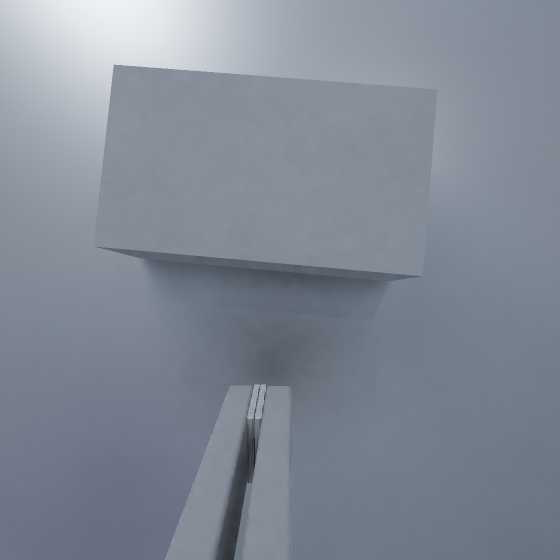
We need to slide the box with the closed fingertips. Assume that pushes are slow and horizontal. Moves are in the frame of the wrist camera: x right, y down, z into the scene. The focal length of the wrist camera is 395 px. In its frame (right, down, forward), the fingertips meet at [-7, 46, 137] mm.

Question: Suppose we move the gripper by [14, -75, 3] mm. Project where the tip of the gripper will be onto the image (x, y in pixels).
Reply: [299, 197]

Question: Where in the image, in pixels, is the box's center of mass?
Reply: [268, 185]

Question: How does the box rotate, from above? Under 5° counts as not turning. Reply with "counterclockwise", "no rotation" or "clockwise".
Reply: counterclockwise
